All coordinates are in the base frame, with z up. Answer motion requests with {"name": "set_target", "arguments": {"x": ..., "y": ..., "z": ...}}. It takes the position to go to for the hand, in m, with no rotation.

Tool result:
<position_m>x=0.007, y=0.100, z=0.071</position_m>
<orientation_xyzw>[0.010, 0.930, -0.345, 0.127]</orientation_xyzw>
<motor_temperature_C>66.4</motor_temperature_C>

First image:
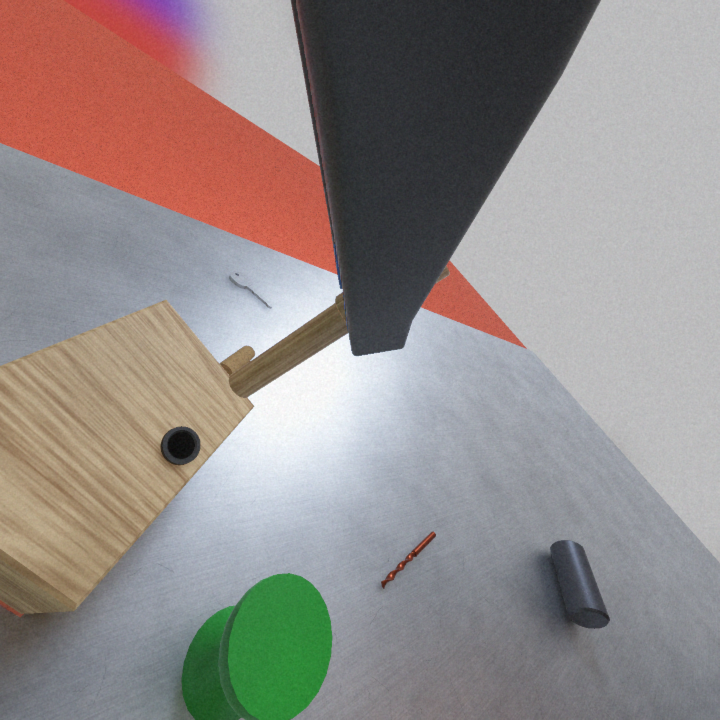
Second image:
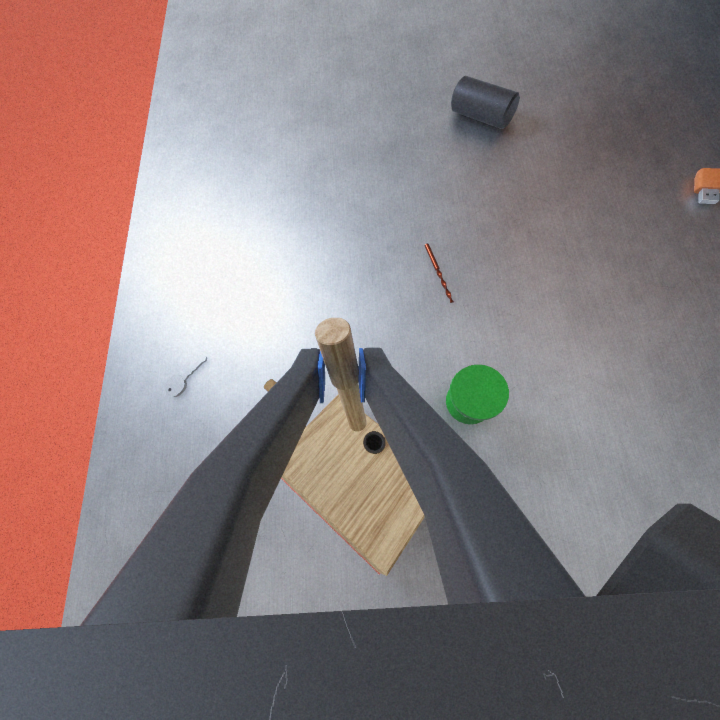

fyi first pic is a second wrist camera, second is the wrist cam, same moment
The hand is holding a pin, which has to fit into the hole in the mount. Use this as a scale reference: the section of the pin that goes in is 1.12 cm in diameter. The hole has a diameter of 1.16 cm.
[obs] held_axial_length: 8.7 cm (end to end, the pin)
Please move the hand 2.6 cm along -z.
{"name": "set_target", "arguments": {"x": 0.007, "y": 0.100, "z": 0.045}}
